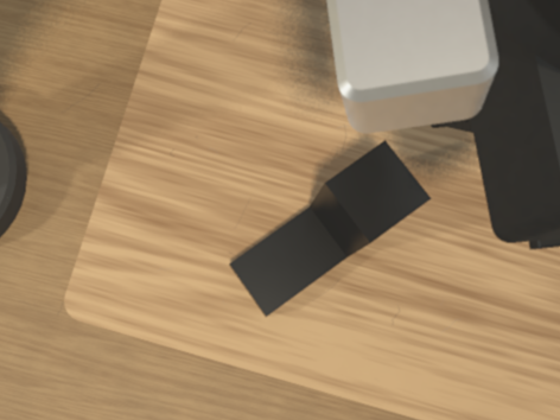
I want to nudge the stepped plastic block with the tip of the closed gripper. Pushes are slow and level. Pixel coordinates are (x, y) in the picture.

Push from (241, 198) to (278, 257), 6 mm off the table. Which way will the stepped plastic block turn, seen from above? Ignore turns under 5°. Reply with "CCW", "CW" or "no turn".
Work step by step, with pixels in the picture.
In the picture, it goes mostly down.
The center of mass is at (347, 216). Projected to the push's height, it's at (339, 223).
The push's line passes left of the center of mass.
Pushing down, left of the center of mass, turns it counterclockwise.
Answer: CCW
